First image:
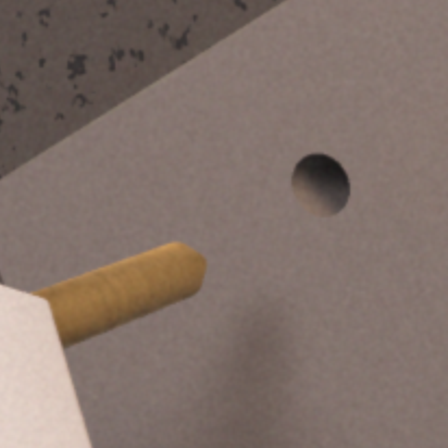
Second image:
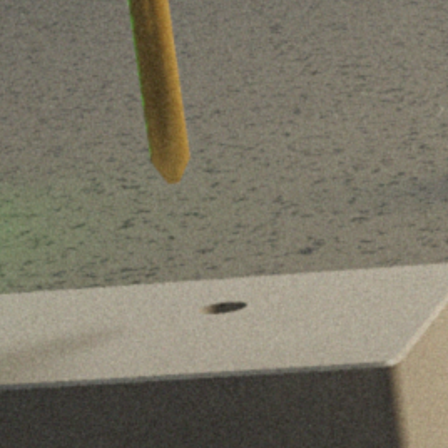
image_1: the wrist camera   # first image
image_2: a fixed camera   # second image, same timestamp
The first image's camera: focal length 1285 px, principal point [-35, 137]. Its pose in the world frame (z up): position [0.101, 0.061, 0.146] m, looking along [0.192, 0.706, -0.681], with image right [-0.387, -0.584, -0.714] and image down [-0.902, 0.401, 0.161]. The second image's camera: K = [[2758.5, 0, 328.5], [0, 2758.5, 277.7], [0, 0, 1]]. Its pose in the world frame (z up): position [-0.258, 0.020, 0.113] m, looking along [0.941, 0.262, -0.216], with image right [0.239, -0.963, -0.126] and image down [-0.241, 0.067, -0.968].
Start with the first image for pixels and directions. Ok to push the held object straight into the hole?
No. Shift the held object 3.1 mm up in the image and 3.6 mm closer to the camera. Then slide it straight in.
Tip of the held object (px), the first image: [200, 262]
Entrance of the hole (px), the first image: [320, 185]
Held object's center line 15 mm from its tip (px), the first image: [102, 300]
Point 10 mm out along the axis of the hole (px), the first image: [268, 203]
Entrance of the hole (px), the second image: [223, 307]
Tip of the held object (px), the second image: [173, 182]
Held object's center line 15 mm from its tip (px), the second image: [158, 77]
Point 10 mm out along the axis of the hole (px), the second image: [213, 239]
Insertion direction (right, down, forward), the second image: [0.13, 0.97, 0.22]
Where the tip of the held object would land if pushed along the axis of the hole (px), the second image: [192, 314]
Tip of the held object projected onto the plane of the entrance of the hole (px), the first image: [304, 222]
